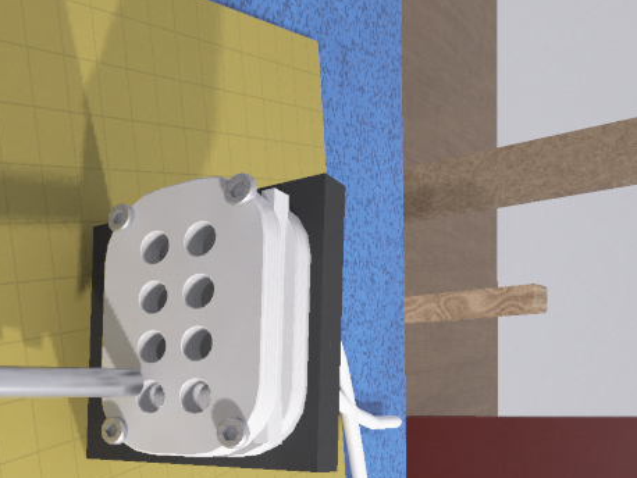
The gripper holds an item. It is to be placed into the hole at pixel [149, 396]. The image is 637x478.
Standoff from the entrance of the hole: 1.4 mm
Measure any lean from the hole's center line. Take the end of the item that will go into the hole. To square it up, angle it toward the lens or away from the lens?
Away from the lens
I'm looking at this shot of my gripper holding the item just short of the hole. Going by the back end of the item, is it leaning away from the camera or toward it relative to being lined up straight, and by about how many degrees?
Away from the camera, 4°
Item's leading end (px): (132, 382)
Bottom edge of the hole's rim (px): (147, 412)
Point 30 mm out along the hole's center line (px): (68, 388)
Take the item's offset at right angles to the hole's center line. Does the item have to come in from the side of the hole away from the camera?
Yes
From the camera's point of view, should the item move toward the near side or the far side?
Toward the near side.
